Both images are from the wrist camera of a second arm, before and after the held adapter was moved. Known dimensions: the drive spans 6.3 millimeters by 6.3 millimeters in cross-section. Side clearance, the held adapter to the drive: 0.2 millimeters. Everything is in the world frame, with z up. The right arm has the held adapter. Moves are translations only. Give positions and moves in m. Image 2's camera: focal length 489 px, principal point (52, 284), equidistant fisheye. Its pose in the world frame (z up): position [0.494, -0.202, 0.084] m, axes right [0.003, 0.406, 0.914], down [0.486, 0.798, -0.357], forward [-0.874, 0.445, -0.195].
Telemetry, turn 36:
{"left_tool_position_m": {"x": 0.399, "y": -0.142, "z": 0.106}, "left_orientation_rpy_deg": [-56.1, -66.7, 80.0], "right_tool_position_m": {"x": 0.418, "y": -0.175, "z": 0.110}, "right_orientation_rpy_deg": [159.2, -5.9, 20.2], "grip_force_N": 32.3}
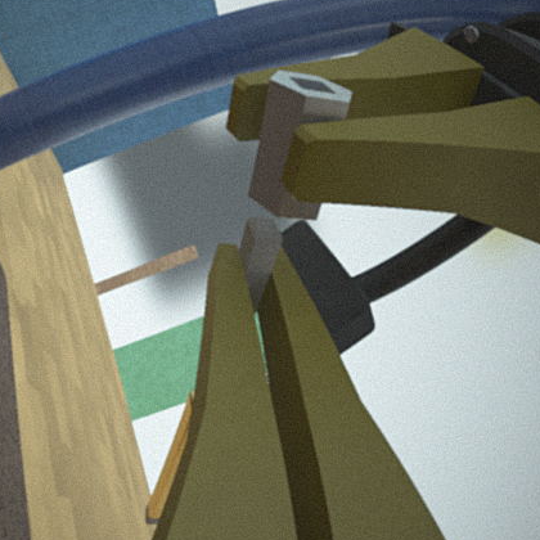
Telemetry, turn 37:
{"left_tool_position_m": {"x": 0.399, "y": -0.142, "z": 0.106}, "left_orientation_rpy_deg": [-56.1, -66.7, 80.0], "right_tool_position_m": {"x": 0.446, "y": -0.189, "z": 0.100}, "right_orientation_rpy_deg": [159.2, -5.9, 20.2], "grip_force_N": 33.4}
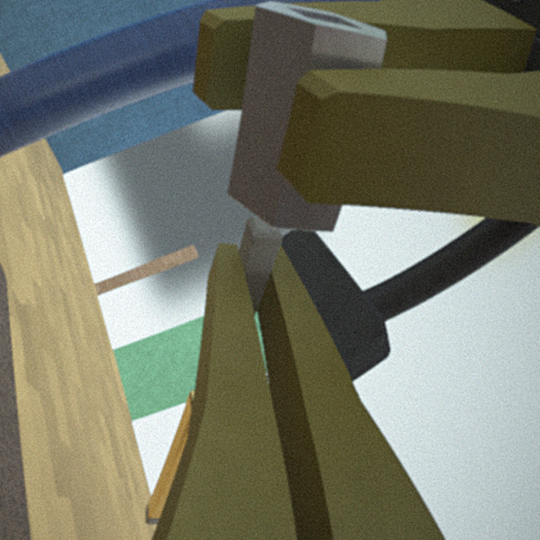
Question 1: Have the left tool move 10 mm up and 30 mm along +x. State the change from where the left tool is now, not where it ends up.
{"x": 0.030, "y": 0.000, "z": 0.010}

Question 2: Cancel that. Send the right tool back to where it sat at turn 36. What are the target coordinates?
{"x": 0.418, "y": -0.175, "z": 0.110}
